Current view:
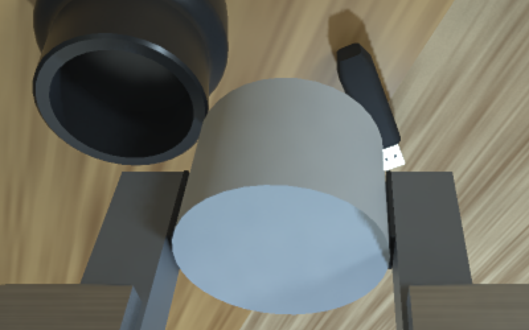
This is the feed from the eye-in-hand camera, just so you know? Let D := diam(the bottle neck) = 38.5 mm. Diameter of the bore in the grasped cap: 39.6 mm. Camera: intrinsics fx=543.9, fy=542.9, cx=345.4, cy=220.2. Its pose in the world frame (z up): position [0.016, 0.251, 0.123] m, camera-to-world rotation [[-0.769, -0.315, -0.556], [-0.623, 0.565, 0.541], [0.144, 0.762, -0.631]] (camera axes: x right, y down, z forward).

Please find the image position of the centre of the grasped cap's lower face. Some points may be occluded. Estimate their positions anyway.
[292, 153]

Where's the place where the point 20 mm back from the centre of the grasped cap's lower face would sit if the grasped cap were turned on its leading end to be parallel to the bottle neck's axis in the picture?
[300, 217]

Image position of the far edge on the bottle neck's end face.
[131, 165]

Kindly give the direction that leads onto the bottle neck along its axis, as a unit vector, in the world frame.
[0.00, 0.00, -1.00]

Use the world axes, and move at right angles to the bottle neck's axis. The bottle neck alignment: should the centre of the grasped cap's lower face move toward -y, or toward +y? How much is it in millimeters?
18.1 mm +y

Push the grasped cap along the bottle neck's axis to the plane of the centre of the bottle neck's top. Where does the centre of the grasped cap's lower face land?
[288, 118]

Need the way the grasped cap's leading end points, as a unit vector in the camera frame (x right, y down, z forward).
[0.00, -0.76, 0.65]

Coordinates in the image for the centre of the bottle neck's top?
[124, 108]

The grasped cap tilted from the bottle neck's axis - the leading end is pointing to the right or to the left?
Right

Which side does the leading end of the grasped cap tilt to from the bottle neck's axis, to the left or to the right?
Right

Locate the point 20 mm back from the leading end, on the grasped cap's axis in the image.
[286, 217]

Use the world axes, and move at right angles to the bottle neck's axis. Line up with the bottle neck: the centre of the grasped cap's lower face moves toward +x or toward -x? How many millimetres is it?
34.2 mm +x
